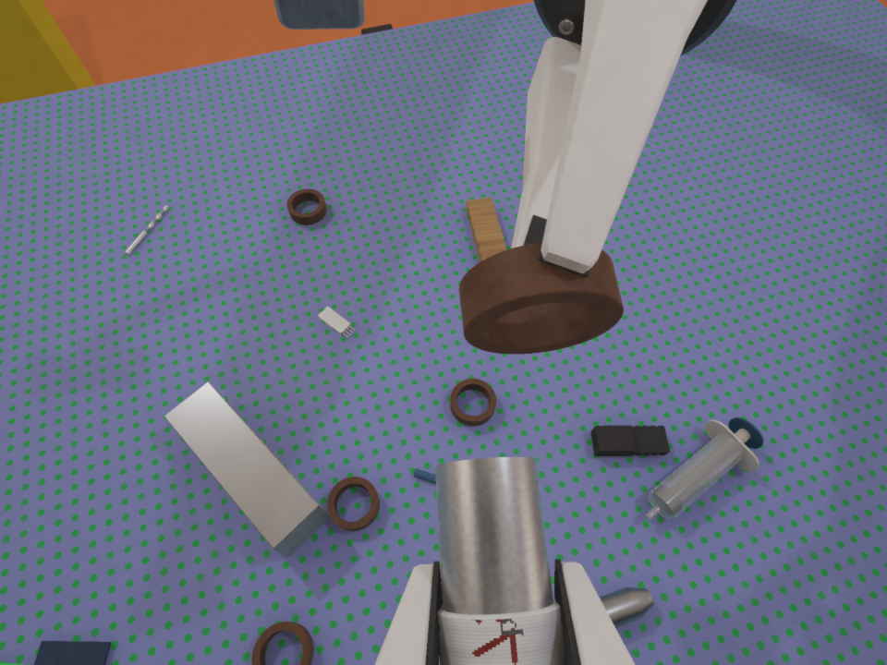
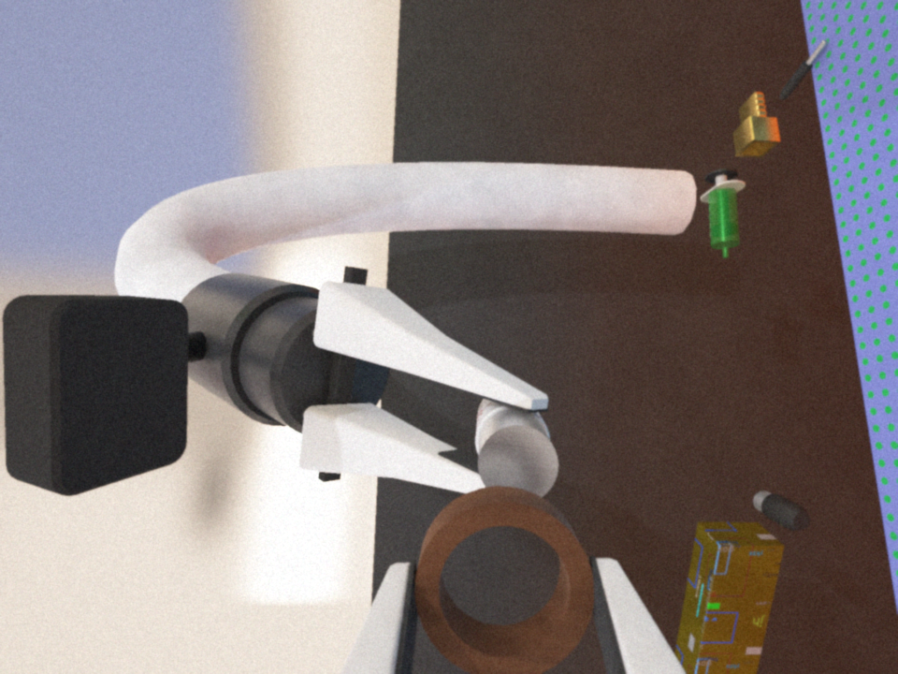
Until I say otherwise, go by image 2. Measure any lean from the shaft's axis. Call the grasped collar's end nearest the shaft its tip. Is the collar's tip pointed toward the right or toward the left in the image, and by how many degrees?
Toward the left, 2.3°
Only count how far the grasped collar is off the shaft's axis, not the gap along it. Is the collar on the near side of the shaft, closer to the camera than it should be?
No
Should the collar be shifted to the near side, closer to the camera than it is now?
Yes
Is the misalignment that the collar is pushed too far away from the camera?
Yes
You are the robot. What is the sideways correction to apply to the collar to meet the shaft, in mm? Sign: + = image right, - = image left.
+6.9 mm
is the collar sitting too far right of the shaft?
no
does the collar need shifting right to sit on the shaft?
yes
